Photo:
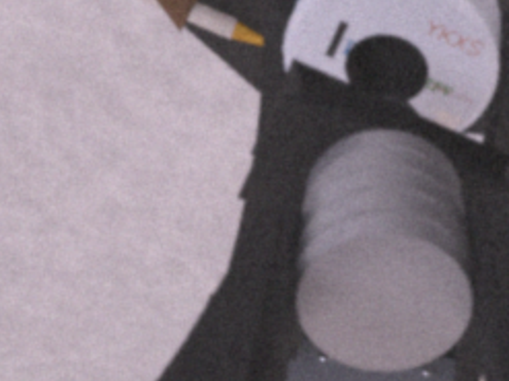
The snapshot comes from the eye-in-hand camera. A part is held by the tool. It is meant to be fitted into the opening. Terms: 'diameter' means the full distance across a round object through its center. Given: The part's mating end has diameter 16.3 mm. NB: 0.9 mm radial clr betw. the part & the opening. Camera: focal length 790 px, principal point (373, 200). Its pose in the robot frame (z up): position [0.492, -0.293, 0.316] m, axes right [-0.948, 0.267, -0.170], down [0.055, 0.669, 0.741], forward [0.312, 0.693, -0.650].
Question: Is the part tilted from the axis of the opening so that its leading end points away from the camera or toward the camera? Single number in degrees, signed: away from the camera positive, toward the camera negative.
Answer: 15

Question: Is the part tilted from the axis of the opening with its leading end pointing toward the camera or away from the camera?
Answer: Away

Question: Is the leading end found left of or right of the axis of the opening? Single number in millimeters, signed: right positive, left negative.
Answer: 1.9

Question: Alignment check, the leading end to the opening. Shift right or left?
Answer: Left

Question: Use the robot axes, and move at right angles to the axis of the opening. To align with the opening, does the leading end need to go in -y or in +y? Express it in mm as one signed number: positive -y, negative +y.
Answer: 0.9

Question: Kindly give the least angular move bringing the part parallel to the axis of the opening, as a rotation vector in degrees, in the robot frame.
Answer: [-12, 11, 0]

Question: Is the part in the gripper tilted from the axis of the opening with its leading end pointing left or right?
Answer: Left

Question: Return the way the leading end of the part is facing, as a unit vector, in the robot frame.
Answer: [0.23, 0.25, -0.94]

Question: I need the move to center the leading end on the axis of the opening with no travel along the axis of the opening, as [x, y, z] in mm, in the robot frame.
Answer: [1.6, -0.9, 0.0]

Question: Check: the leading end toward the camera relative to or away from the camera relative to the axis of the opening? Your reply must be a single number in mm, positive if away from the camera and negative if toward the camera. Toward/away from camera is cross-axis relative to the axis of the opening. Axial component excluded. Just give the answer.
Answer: 0.2

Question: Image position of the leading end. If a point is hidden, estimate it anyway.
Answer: (382, 131)

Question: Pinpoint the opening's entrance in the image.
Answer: (386, 70)

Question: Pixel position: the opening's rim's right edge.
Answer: (428, 79)

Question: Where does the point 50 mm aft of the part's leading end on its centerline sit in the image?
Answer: (384, 288)

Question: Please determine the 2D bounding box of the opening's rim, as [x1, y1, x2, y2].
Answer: [344, 34, 429, 104]

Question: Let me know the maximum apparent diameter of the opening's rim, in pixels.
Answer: 85 px

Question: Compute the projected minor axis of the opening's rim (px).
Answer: 69 px

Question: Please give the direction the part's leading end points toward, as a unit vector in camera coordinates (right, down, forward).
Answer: [0.01, -0.52, 0.86]

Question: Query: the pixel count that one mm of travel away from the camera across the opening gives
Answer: 3.9

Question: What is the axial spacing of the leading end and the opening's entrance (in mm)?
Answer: 19.4 mm

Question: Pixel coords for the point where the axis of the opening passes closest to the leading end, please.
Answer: (373, 129)

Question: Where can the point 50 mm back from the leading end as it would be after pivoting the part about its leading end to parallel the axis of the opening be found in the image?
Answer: (339, 344)

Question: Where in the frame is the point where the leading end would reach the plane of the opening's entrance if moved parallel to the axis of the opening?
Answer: (394, 73)

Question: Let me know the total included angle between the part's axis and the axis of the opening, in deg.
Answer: 16°
